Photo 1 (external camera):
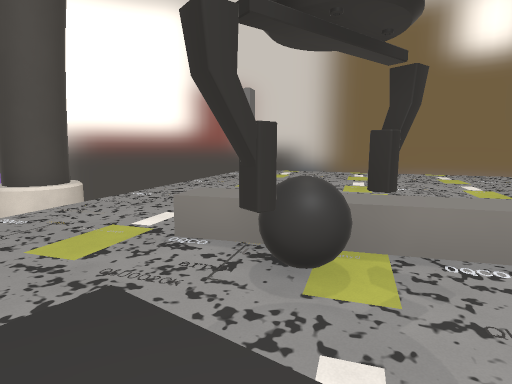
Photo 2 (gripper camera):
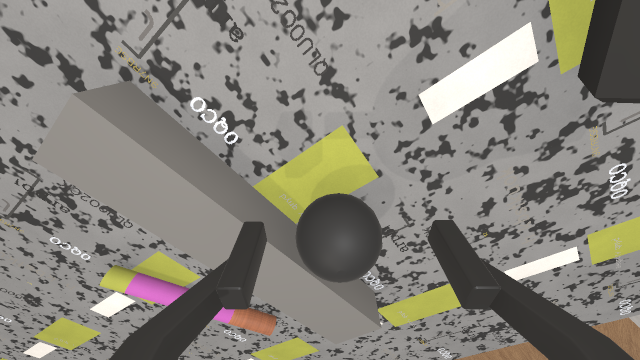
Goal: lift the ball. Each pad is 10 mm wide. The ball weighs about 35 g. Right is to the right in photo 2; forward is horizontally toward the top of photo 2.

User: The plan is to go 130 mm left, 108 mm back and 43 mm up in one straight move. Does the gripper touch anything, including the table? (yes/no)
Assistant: no
